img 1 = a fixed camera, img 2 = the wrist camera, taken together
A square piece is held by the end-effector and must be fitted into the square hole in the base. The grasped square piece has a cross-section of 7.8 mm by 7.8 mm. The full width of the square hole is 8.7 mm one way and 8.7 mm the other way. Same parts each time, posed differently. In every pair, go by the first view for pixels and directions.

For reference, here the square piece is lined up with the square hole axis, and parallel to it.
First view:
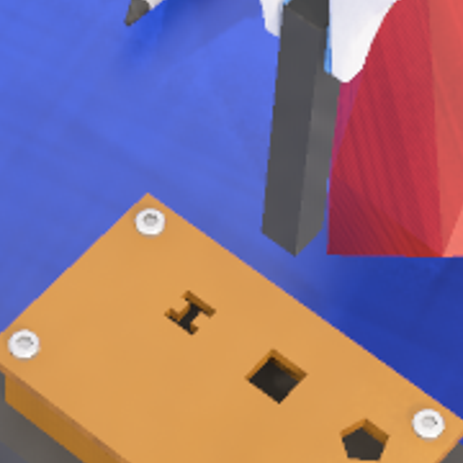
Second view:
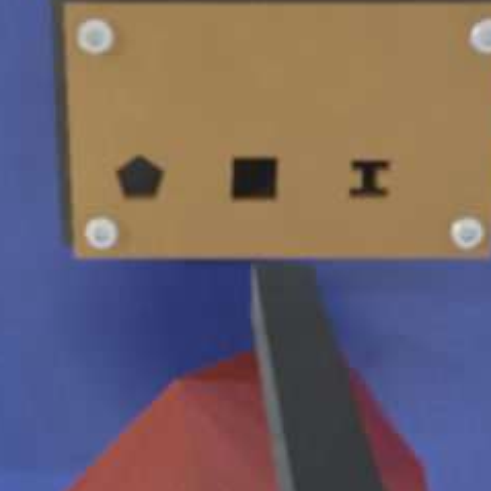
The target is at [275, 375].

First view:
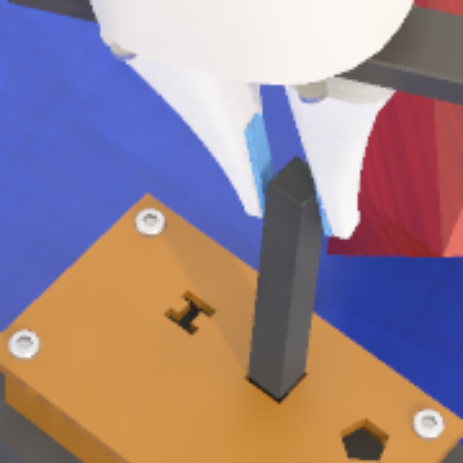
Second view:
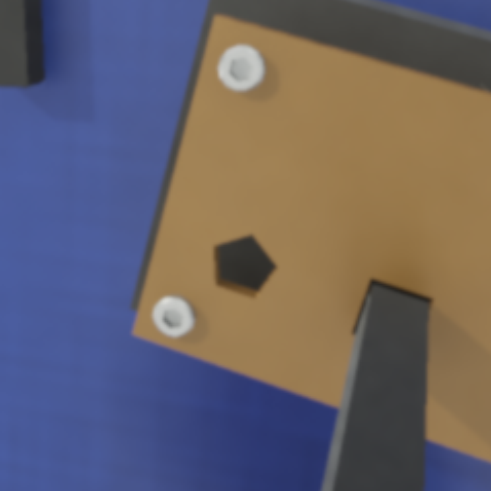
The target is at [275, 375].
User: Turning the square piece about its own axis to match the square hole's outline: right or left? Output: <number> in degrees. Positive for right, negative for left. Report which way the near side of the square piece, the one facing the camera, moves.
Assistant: 0
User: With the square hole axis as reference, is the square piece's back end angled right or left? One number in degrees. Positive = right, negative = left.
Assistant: 0
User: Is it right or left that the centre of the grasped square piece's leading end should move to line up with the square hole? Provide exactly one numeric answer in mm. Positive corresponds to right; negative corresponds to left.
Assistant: -0.1
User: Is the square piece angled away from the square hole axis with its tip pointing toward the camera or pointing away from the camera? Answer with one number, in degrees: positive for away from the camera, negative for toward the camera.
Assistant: 0
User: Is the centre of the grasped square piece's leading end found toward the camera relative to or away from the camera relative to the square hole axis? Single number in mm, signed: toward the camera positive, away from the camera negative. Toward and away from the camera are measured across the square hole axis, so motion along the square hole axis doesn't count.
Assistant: -0.1
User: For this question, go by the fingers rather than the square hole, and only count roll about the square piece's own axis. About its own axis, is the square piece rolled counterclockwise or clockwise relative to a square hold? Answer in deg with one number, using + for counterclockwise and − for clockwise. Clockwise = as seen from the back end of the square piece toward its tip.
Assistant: -15

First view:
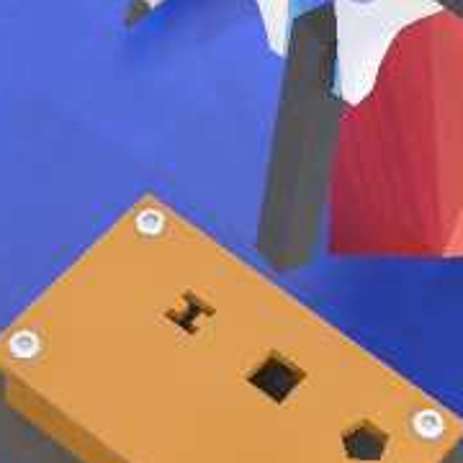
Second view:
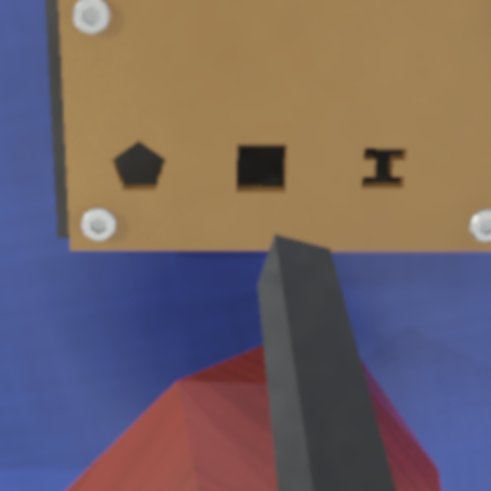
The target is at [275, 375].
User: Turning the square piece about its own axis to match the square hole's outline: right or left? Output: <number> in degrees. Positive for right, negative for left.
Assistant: 15
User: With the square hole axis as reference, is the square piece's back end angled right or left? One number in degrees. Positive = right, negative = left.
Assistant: 2
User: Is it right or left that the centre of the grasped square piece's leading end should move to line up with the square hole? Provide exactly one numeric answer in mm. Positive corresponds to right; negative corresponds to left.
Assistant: 0.9
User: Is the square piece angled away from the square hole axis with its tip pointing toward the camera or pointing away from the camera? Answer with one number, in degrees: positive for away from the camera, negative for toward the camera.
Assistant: -2
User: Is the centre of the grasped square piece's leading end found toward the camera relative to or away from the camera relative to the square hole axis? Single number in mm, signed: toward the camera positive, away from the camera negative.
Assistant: -1.4
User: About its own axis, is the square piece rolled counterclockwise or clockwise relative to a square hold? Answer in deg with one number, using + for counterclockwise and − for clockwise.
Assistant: -15

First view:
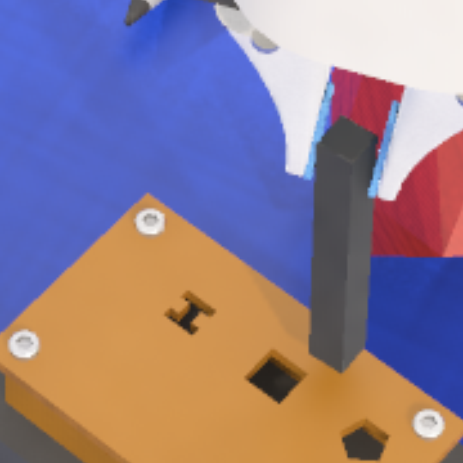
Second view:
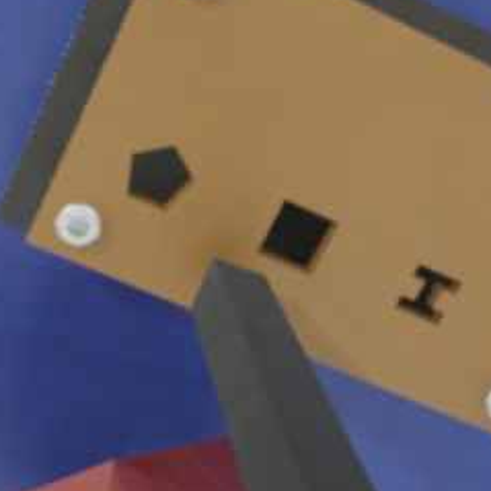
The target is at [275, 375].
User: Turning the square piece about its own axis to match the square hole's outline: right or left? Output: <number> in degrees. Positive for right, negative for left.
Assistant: -3
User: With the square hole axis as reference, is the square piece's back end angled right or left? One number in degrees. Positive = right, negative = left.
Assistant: -3
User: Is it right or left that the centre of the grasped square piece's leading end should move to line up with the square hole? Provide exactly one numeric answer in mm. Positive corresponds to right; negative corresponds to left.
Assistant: -11.0
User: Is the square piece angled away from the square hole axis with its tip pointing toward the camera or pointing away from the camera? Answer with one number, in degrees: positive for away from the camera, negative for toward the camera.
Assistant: -2
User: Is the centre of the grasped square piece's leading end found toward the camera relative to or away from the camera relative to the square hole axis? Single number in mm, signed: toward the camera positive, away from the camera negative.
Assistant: -4.1
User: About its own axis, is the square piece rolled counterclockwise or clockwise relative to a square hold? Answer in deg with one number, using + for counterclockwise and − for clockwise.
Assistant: -23

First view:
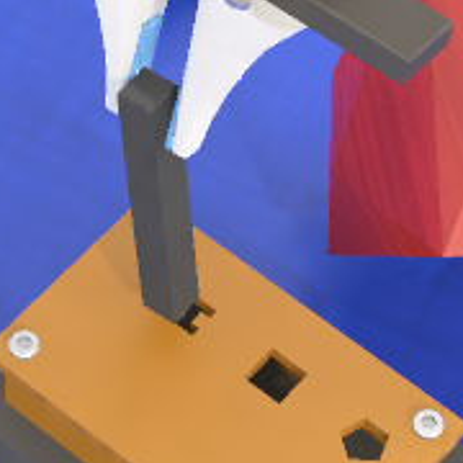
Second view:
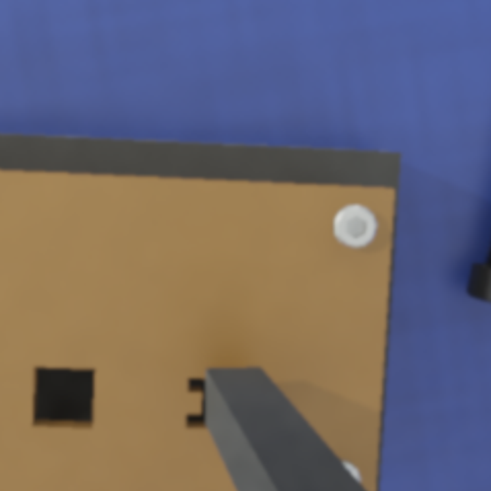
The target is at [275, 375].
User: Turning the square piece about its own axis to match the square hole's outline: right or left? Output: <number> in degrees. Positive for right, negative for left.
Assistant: -3
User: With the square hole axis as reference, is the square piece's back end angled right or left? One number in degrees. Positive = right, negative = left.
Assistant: -6
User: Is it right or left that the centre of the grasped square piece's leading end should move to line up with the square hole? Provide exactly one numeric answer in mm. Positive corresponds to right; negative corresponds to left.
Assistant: 21.0
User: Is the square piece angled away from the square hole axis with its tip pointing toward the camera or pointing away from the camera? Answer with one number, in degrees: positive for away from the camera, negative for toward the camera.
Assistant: -2
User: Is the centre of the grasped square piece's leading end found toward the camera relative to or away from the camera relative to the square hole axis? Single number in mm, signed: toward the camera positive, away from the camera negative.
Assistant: -11.7
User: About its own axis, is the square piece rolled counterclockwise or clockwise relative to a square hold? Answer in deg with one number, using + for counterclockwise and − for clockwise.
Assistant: 0

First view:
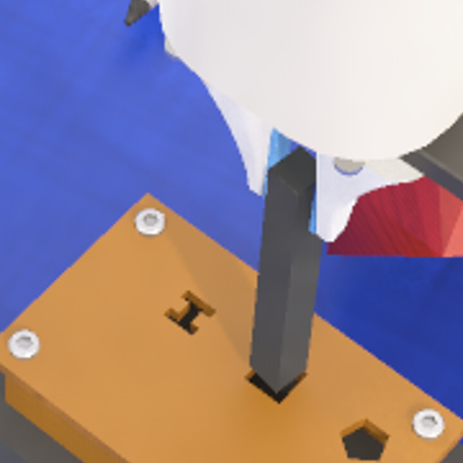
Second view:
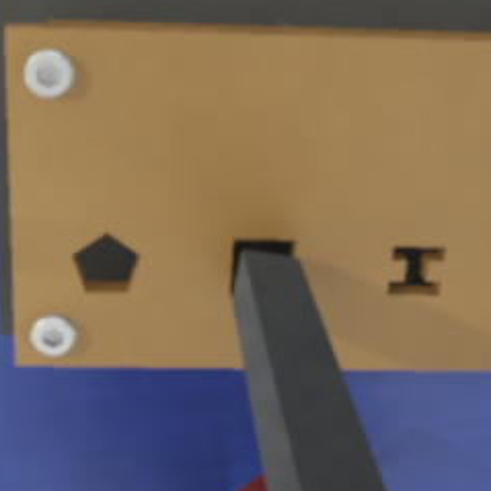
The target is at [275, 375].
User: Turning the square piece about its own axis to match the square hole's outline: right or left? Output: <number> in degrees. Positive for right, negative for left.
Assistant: 8
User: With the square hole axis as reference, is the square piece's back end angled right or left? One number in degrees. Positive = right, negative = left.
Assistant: 0
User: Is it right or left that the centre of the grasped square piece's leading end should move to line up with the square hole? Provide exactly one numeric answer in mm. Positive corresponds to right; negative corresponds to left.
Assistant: -0.2
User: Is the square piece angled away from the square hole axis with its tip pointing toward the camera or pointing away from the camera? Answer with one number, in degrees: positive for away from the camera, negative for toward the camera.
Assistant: 0
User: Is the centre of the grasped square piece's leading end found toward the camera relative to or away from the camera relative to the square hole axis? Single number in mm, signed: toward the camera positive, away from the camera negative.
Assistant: -0.3
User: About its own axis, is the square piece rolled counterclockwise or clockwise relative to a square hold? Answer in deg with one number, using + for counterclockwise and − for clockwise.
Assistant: -10
